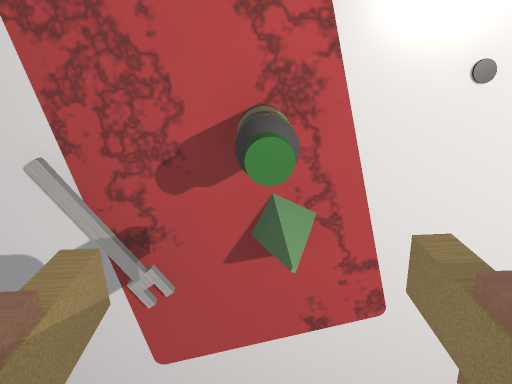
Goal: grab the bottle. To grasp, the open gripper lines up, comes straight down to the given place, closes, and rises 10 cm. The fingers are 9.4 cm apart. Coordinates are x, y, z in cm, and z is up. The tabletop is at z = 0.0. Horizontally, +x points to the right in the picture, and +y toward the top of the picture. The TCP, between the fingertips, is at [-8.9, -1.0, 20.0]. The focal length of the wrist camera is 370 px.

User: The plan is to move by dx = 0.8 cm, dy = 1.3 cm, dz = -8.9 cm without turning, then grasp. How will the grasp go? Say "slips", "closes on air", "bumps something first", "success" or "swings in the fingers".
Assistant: closes on air
